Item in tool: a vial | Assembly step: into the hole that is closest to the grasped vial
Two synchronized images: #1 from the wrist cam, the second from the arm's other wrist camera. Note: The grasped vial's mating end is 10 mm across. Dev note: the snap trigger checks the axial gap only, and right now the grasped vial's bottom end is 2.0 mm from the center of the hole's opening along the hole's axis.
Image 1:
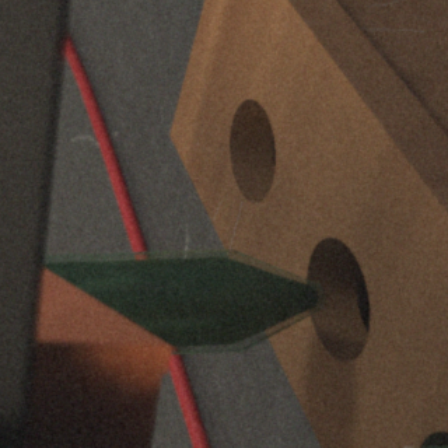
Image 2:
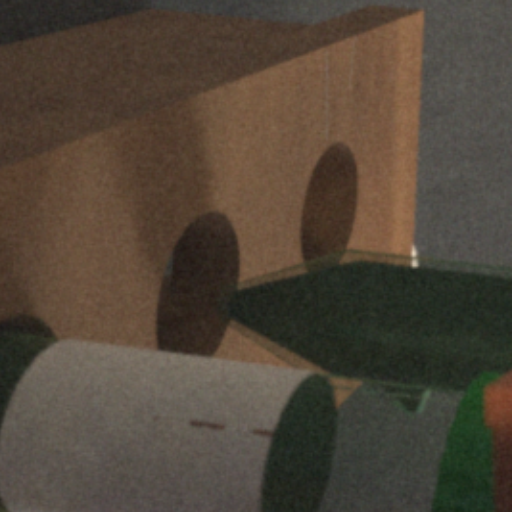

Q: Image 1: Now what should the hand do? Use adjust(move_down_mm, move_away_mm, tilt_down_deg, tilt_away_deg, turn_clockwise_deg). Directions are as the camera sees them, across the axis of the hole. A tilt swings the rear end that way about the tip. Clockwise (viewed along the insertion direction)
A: adjust(0.3, 0.4, 0, 0, 0)
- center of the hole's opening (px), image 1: (336, 299)
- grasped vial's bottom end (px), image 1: (319, 296)
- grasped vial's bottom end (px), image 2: (224, 303)
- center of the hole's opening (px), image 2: (200, 293)
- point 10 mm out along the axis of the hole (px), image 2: (327, 309)
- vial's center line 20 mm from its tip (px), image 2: (484, 334)
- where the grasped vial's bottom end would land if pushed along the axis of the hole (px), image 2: (199, 300)
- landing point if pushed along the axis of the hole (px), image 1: (337, 295)
